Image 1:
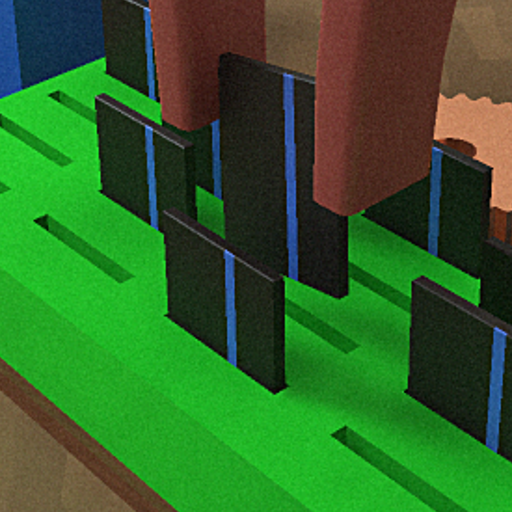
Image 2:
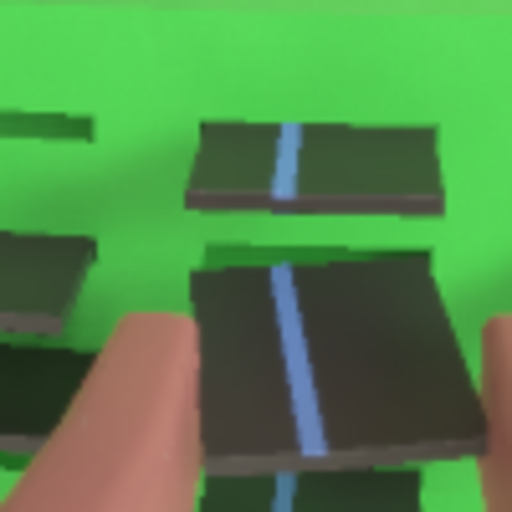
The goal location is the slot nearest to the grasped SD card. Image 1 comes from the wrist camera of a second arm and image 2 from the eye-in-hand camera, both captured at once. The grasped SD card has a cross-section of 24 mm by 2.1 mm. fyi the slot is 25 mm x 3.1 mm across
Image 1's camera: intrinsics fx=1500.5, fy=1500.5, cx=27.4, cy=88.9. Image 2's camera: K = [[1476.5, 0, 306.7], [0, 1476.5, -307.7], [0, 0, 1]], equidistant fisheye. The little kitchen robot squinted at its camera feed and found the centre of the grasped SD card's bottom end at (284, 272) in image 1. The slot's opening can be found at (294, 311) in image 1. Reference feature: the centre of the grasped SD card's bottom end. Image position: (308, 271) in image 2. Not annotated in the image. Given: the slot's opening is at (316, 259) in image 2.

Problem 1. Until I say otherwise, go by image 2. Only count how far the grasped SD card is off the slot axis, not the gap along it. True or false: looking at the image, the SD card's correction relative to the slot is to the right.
True
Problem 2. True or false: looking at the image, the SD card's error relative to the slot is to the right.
False
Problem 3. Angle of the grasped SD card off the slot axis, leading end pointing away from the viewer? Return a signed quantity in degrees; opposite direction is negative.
-6
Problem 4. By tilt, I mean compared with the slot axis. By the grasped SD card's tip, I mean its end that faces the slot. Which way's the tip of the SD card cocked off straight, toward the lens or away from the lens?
Toward
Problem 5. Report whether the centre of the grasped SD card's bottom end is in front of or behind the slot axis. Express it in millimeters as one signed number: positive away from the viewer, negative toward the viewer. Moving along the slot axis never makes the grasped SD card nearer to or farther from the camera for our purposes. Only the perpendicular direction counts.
-2.6
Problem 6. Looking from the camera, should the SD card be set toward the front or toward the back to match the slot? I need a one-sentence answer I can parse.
It should be set toward the back.
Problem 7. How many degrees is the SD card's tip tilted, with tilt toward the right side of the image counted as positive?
-8°
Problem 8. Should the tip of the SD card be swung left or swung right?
It should be swung right.
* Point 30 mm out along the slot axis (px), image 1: (293, 142)
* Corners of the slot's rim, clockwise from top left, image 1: (232, 279), (247, 272), (361, 345), (346, 354)
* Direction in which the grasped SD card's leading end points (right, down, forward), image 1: [0.08, 0.95, 0.31]
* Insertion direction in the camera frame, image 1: [0.09, 0.88, 0.47]
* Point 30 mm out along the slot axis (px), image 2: (309, 393)
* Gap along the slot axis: 8.9 mm
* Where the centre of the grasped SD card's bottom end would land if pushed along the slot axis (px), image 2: (310, 237)
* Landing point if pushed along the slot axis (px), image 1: (285, 320)
